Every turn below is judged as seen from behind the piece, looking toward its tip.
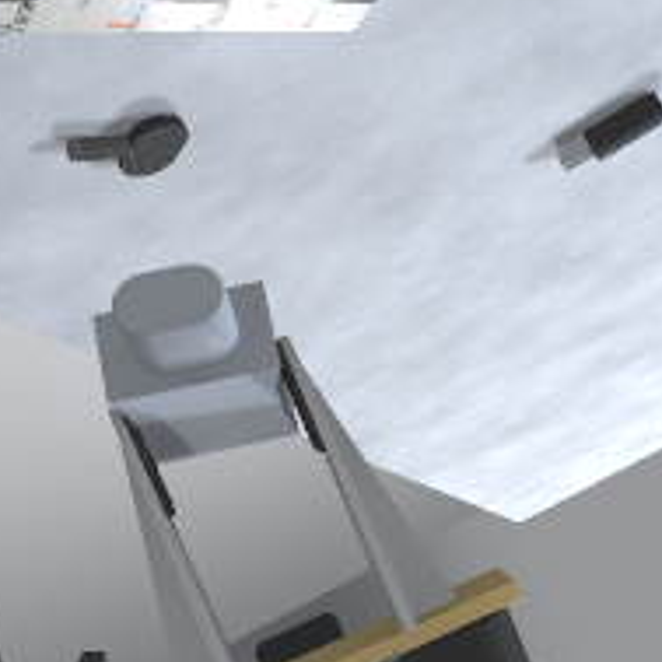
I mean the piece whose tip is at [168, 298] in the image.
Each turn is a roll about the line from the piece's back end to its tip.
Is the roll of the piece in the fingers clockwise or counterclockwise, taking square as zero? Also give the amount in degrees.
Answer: Counterclockwise, 12°
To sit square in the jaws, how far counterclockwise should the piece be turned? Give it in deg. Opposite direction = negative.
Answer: -12
